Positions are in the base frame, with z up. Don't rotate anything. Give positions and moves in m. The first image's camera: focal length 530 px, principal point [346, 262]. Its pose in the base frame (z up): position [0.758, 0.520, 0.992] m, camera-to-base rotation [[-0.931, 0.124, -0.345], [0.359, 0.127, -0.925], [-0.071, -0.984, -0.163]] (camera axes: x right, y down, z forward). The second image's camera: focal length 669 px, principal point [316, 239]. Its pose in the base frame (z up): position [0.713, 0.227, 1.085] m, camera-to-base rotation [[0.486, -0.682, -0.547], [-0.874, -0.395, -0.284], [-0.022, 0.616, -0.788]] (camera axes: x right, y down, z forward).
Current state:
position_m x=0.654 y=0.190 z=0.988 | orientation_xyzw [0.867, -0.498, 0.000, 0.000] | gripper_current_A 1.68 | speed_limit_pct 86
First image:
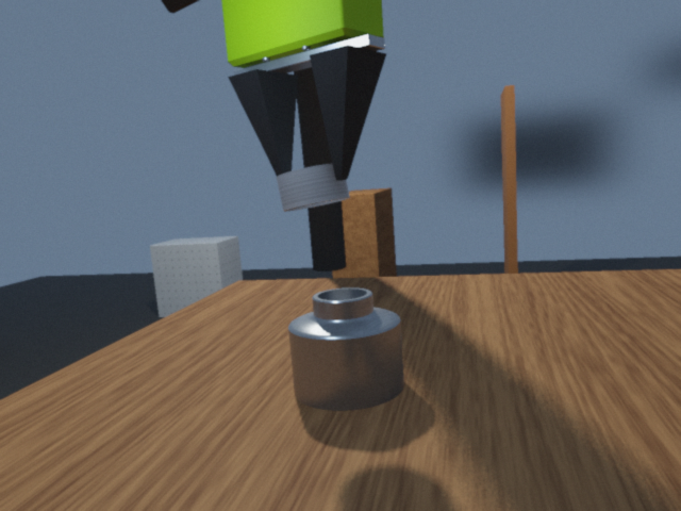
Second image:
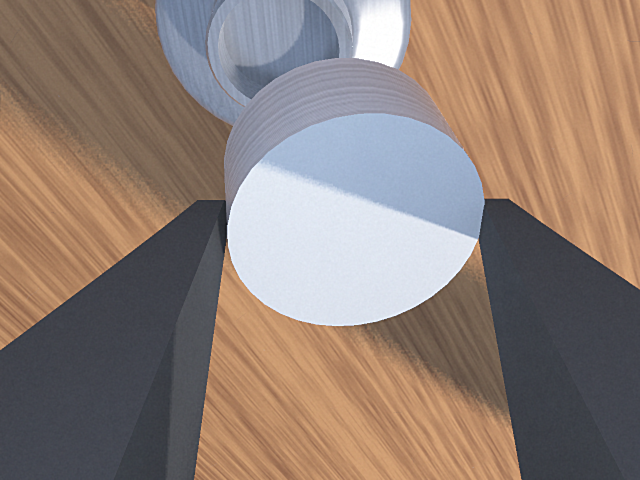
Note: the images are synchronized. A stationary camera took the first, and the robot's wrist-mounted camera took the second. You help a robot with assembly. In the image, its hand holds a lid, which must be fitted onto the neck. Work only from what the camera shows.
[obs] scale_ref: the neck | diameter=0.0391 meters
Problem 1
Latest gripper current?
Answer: 1.68 A
